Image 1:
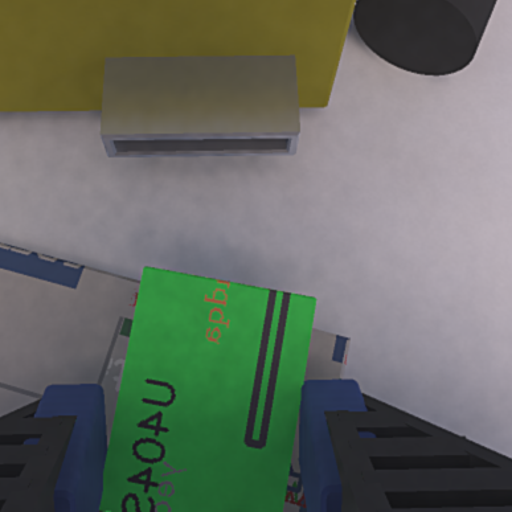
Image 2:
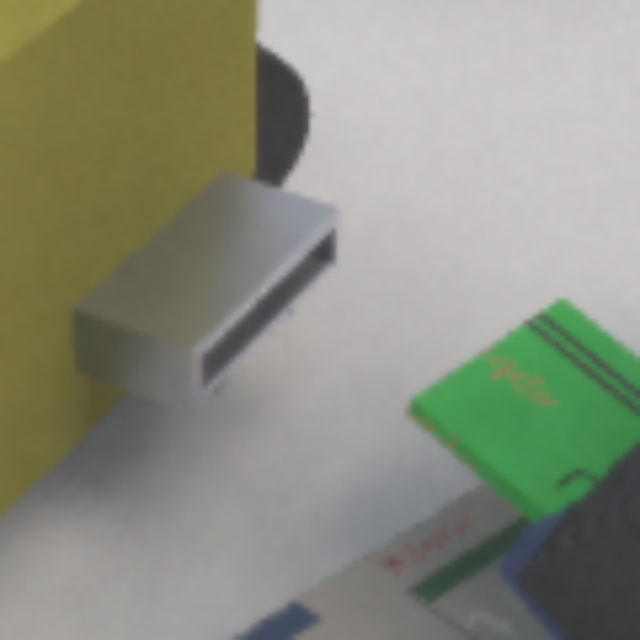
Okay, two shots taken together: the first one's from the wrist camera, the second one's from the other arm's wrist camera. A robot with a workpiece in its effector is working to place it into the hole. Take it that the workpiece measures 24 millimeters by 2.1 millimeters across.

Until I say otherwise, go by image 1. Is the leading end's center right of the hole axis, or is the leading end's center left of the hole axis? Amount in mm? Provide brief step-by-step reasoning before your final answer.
Leading end at (230, 281), hole at (201, 146)
Gap along the axis ≈ 20.9 mm
Pushed straight in, it lands at (227, 145)
Its miss has a component of 26.1 px right
Scale that way ≈ 6.63 px/mm
Offset = 26.1 / 6.63 = 3.9 mm
=> right, 3.9 mm
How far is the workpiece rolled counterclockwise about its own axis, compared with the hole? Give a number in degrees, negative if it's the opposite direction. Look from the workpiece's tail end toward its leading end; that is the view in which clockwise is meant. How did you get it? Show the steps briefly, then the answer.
Across its leading end, its midline runs from (144, 265) to (316, 297)
Matched to the hole, that would run from (144, 265) to (316, 297)
So it's rolled about 0°
=> 0
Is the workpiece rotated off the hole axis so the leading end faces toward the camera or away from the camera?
toward
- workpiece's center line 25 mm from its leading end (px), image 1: (196, 469)
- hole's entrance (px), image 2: (271, 309)
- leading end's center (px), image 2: (485, 353)
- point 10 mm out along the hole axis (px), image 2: (362, 340)
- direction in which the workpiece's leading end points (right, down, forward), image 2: [-0.66, -0.58, 0.48]
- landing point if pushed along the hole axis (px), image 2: (290, 287)
